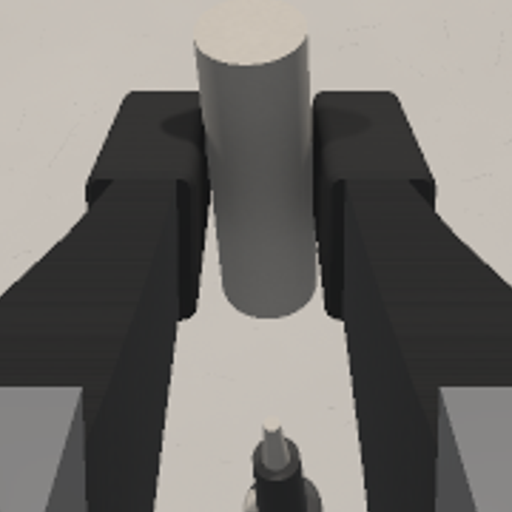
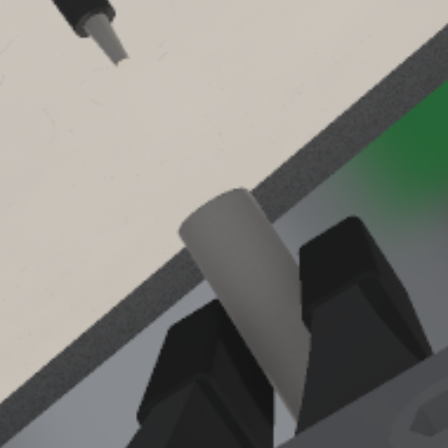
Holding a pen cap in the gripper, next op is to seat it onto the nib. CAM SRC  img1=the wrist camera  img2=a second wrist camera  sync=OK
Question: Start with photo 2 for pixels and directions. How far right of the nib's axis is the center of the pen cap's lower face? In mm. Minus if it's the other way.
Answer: -1.2
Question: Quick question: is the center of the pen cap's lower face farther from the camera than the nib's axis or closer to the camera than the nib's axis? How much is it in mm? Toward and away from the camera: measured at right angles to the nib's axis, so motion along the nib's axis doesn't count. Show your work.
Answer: Photo 2: leading end at [213, 211], nib at [123, 63]
Photo 1: leading end at [269, 281], nib at [271, 423]
Let g be the gap along the axis, d the offset away from photo 2's camera, and s the offset to the right in photo 2
s ≈ -1.2 mm
In photo 2 it looks 23.7 mm out along the axis: 0.89 g + 0.45 d = 23.7
In photo 1 it looks 15.9 mm out along the axis: 0.55 g + 0.8 d + 0.23 s = 15.9
Solving: g = 25.1 mm, d = 2.9 mm
Final answer: farther, 2.9 mm
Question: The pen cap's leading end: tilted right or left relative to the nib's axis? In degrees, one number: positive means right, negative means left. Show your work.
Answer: Leading end at [213, 211]
20 mm back along its center line: [290, 332]
If it were straight, that would be at [293, 330]
The difference has a component of 3.4 px left
At about 7.47 px/mm, that's 3.4 / 7.47 = 0.5 mm
Its rear end leans asin(0.5 / 20) = 1° that way, so its leading end points right
Final answer: 1
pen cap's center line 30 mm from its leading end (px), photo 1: [255, 91]
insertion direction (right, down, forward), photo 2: [-0.56, -0.79, 0.25]
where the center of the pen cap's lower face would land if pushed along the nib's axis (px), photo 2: [121, 75]
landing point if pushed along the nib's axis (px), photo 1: [283, 405]
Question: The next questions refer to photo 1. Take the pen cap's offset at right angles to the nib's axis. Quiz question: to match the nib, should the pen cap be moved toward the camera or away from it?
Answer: Toward it
